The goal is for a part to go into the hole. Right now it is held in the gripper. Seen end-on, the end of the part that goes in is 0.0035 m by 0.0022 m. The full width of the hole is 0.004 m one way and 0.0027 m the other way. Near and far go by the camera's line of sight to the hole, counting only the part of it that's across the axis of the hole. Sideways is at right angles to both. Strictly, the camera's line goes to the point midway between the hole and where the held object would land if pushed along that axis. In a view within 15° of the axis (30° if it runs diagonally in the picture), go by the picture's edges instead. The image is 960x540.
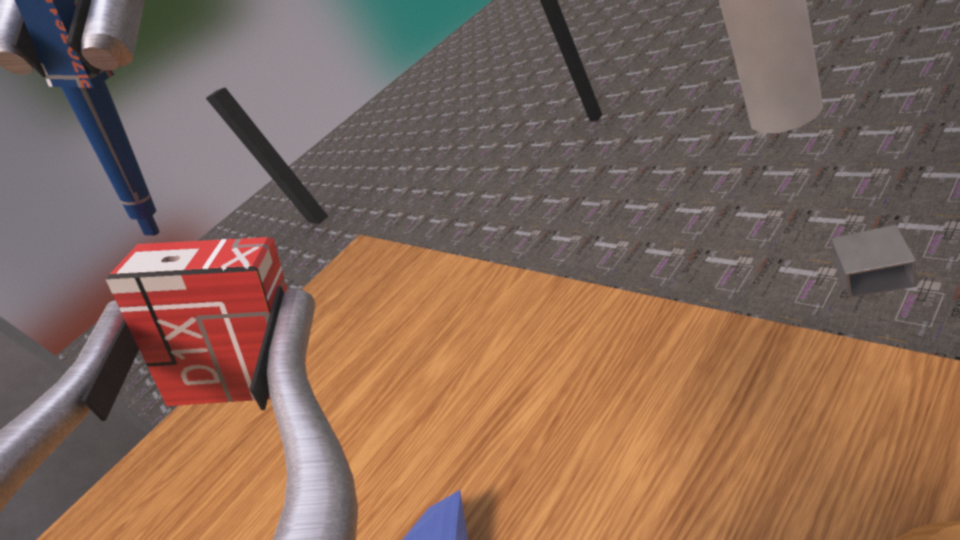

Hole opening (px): (170, 259)
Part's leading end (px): (151, 233)
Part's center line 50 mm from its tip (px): (47, 5)
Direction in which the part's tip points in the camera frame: [0.00, 0.78, 0.63]
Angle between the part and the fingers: 62°
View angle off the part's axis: 61°
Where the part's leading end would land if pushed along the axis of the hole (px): (152, 234)
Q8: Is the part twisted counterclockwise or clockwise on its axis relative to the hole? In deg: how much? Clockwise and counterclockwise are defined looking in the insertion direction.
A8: Hard to tell from this view: somewhere between 15° clockwise and 13° counterclockwise. I'd look again from closer, or from another side.
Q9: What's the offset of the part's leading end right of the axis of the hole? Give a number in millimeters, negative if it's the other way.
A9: -2
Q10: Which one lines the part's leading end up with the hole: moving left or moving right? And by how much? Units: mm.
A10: Right, 2 mm
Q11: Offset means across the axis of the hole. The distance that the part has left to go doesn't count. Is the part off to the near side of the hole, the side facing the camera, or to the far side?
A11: far
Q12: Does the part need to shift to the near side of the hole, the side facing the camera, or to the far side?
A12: near
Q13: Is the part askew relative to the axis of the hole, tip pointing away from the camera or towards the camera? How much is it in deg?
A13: Away, 6°
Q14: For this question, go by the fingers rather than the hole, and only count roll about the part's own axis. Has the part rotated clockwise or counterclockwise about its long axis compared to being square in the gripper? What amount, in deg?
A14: Can't tell exactly from this view: somewhere between 29° clockwise and 0°. A closer look or another angle would help.
